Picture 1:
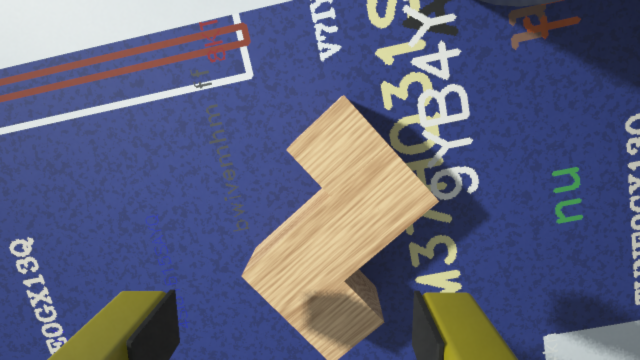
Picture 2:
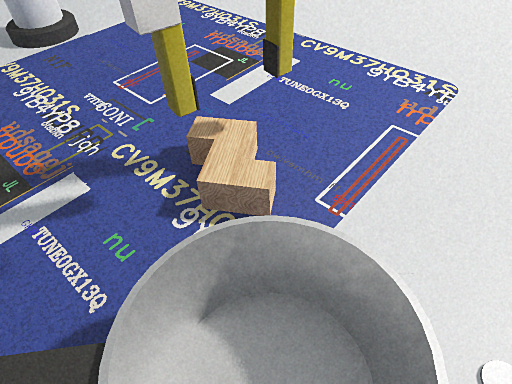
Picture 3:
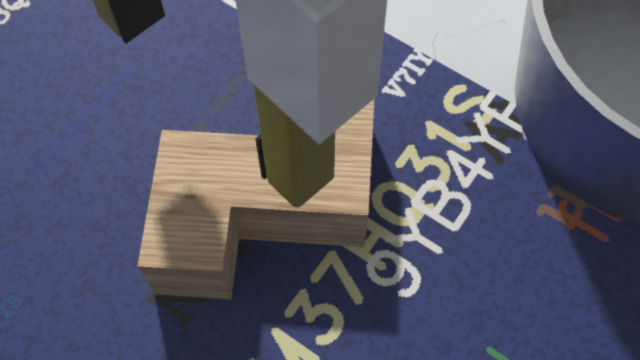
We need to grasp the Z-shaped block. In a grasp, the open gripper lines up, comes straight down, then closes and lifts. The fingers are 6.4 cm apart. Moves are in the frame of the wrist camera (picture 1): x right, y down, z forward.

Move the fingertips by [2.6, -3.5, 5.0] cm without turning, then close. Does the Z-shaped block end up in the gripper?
Yes.

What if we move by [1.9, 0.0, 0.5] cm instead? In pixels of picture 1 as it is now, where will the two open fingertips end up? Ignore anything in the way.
[250, 310] and [475, 311]

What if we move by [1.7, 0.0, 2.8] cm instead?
[255, 287] and [441, 288]

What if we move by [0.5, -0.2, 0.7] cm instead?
[203, 300] and [422, 301]

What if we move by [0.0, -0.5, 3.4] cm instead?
[212, 268] and [389, 268]

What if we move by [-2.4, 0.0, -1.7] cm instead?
[47, 342] and [326, 344]
